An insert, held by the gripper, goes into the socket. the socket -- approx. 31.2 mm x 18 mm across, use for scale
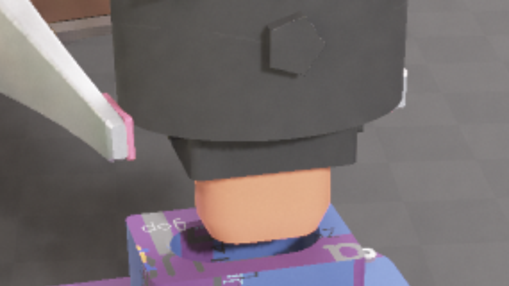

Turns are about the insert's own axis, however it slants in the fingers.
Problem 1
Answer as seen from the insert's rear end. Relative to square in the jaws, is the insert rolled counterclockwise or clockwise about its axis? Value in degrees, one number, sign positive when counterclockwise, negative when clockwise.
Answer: -10.3
